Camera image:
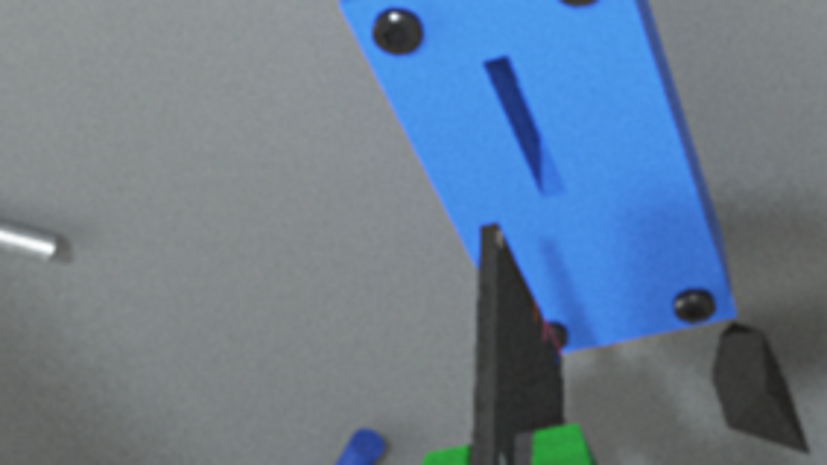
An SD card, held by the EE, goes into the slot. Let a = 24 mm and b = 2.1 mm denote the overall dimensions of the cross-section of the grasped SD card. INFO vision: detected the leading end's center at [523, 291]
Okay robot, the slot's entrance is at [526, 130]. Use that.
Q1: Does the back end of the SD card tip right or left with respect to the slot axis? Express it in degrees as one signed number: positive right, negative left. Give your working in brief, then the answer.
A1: Leading end at [523, 291]
10 mm back along its center line: [523, 361]
If it were straight, that would be at [523, 361]
The difference has a component of 0.1 px left
At about 9.21 px/mm, that's 0.1 / 9.21 = 0.0 mm
Its back end leans asin(0.0 / 10) = 0° that way
So: 0

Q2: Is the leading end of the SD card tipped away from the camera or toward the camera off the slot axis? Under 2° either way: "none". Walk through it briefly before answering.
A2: Leading end at [523, 291]
10 mm back along its center line: [523, 361]
If it were straight, that would be at [523, 361]
The difference has a component of 0.1 px away from the camera
At about 5.79 px/mm, that's 0.1 / 5.79 = 0.0 mm
Its back end leans asin(0.0 / 10) = 0° that way
So: none

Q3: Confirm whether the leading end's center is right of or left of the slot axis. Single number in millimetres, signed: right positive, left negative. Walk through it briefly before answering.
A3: Leading end at [523, 291], slot at [526, 130]
Gap along the axis ≈ 28.3 mm
Pushed straight in, it lands at [522, 130]
Its miss has a component of 4.3 px left
Scale that way ≈ 7.53 px/mm
Offset = 4.3 / 7.53 = 0.6 mm
So: -0.6
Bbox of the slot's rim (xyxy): [481, 54, 567, 199]
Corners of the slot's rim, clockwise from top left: [481, 61], [508, 54], [567, 193], [542, 199]
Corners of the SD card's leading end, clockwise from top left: [479, 224], [497, 219], [562, 352], [545, 356]
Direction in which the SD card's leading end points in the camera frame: [0.00, -0.65, 0.76]
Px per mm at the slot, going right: 7.5
